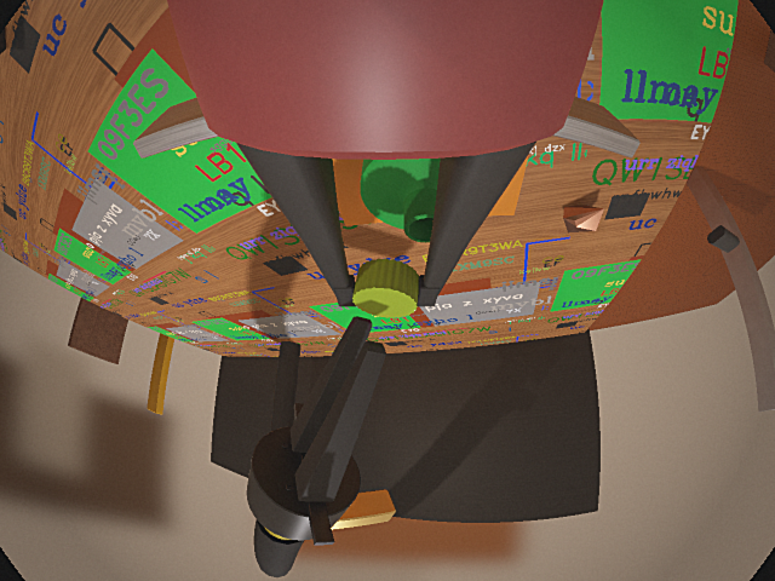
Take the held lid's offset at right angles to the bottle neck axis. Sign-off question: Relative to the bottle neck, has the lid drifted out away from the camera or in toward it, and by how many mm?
Out away from the camera, 8.2 mm
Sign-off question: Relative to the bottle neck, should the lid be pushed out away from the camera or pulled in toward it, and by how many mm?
In toward the camera, 8.2 mm
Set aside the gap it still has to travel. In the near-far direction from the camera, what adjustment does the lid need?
Move it nearer the camera.
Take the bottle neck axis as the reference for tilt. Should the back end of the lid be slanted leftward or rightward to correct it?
It should be slanted rightward.
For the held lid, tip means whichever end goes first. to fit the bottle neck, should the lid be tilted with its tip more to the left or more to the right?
left
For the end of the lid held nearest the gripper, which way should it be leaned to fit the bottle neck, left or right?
right
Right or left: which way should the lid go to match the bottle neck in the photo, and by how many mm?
Right, 17.9 mm
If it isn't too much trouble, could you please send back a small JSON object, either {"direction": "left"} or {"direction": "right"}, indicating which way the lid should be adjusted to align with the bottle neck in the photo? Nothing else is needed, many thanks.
{"direction": "right"}
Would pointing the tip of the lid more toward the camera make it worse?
No
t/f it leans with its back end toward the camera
true
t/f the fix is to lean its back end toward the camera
false
